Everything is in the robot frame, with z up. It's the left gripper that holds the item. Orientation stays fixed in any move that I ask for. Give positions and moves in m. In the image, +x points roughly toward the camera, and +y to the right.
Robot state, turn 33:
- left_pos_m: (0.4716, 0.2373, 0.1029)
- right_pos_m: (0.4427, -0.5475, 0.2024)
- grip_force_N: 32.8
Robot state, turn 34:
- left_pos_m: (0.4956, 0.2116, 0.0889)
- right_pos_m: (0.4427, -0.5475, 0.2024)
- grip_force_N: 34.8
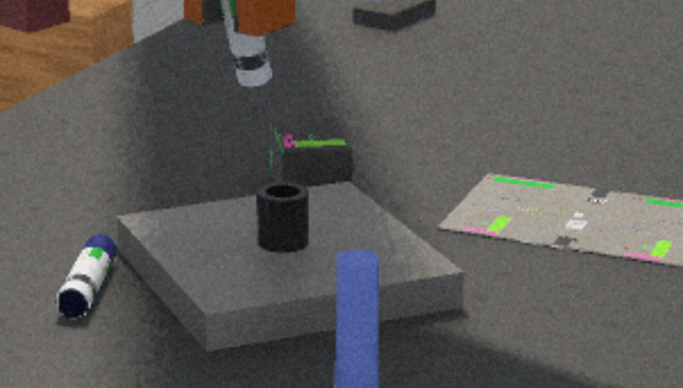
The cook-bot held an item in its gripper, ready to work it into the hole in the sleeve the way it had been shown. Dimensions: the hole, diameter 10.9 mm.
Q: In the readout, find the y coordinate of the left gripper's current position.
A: 0.2116 m
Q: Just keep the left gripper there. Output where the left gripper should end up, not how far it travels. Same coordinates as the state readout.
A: (0.4956, 0.2116, 0.0889)
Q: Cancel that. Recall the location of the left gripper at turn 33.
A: (0.4716, 0.2373, 0.1029)
